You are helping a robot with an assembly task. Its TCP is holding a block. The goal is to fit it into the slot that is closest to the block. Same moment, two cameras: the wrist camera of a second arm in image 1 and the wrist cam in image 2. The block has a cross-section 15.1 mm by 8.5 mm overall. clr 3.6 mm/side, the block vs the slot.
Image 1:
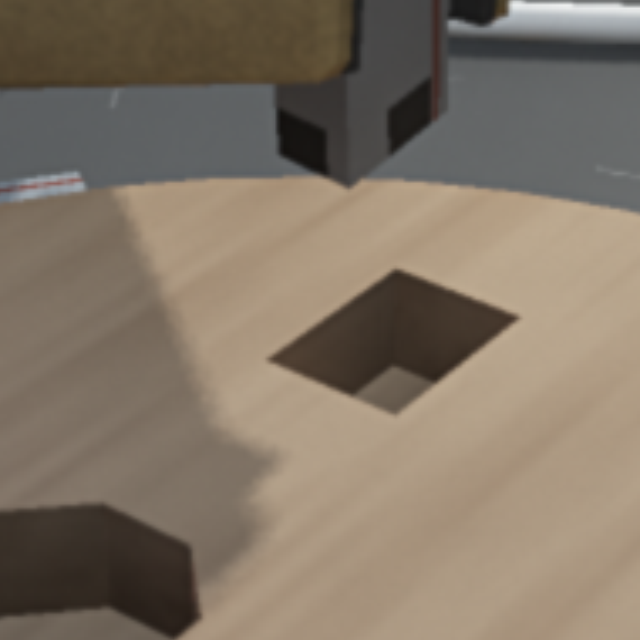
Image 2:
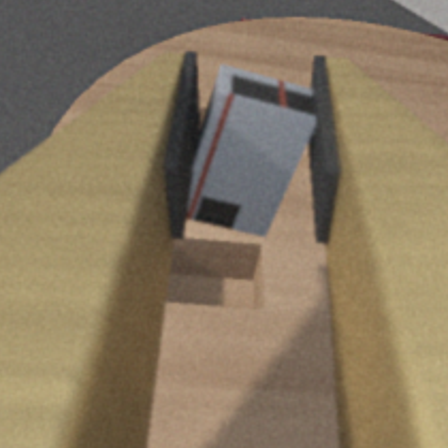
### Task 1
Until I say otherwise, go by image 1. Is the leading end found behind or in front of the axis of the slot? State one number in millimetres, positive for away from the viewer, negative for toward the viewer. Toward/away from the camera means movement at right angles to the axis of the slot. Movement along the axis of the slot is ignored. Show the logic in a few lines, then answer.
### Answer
Image 1: leading end at (364, 134), slot at (395, 338)
Image 2: leading end at (222, 210), slot at (207, 270)
Let g be the gap along the axis, d the offset away from image 1's camera, and s the offset to the right in image 1
s ≈ -3.6 mm
In image 1 it looks 19.0 mm out along the axis: 0.84 g + 0.54 d + 0.01 s = 19.0
In image 2 it looks 10.1 mm out along the axis: 0.61 g - 0.51 d + 0.61 s = 10.1
Solving: g = 21.6 mm, d = 1.7 mm
Answer: 1.7

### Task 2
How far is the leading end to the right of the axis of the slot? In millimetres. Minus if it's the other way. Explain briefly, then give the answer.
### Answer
Leading end at (364, 134), slot at (395, 338)
Gap along the axis ≈ 21.4 mm
Pushed straight in, it lands at (360, 327)
Its miss has a component of 36.1 px to the left
Scale that way ≈ 9.96 px/mm
Offset = 36.1 / 9.96 = 3.6 mm
Answer: -3.6

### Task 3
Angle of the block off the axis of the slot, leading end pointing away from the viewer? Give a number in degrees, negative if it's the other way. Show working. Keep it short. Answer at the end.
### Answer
If it were straight, the block would be seen about 63° from end-on
It's seen about 53° from end-on
Its upper end leans 63 - 53 = 10° toward the viewer, so its leading end points away from the viewer
Answer: 10

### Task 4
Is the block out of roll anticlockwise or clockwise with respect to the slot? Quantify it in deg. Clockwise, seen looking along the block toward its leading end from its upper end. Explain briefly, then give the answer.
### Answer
Across its leading end, its midline runs from (328, 117) to (399, 150)
Matched to the slot, that would run from (327, 118) to (400, 150)
So it's rolled about 2° clockwise
Answer: Clockwise, 2 degrees
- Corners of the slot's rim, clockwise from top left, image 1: (265, 360), (396, 267), (521, 317), (395, 415)
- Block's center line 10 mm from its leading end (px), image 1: (361, 44)
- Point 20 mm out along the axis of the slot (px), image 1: (401, 158)
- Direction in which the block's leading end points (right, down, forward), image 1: [-0.01, 0.66, 0.75]
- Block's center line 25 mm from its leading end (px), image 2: (268, 90)
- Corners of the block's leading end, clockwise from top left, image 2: (182, 184), (264, 204), (265, 238), (176, 217)
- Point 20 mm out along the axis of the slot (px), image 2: (218, 199)
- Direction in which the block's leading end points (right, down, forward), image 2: [-0.30, 0.82, 0.49]
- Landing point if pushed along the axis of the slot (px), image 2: (209, 288)

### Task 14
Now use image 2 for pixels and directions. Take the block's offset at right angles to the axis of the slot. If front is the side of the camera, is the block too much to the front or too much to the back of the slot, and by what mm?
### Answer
Too much to the front, 3.9 mm.

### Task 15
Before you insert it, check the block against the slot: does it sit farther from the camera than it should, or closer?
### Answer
Closer

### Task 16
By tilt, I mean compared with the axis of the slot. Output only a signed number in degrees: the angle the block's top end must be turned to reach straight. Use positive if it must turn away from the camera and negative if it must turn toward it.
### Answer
-5

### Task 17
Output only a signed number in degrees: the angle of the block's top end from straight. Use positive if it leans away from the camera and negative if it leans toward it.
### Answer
5
